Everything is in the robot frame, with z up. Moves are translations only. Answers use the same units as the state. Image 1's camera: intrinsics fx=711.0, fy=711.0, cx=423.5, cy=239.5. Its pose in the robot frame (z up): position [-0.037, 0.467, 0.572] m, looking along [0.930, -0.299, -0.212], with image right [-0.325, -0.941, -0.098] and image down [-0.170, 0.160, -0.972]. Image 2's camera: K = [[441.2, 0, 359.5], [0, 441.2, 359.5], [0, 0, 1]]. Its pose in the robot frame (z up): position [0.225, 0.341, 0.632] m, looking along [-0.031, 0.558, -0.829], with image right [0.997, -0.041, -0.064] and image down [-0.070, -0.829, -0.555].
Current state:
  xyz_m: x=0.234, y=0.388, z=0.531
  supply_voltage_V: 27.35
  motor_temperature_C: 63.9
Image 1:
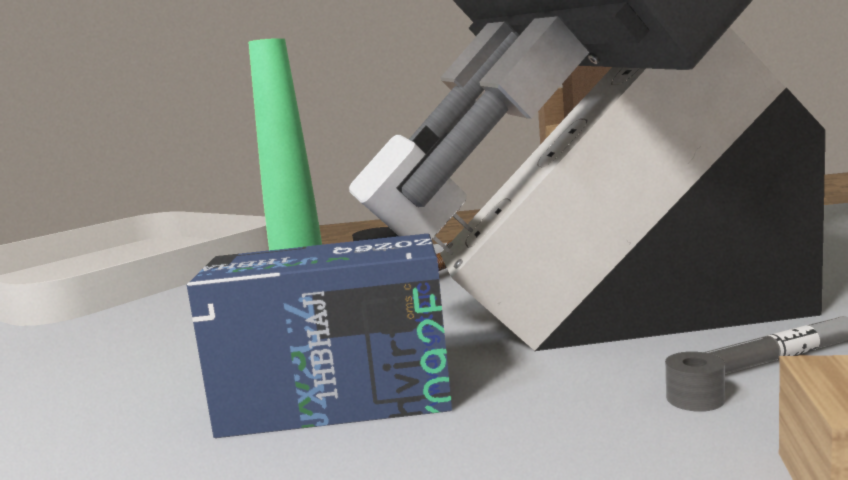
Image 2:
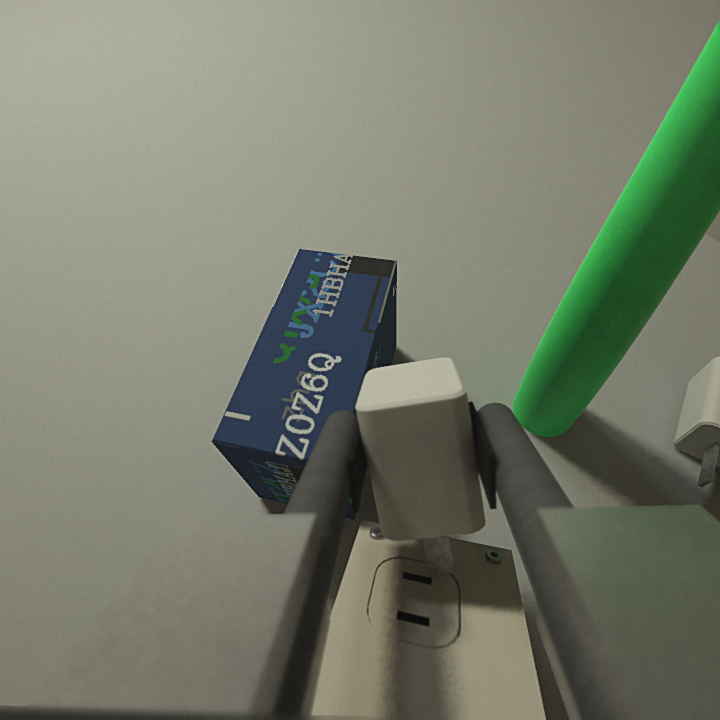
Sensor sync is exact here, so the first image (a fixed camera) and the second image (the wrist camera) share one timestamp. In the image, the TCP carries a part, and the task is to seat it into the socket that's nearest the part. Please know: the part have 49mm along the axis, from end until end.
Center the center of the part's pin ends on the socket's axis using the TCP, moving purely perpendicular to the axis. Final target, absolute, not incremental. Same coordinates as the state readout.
x=0.226, y=0.379, z=0.540
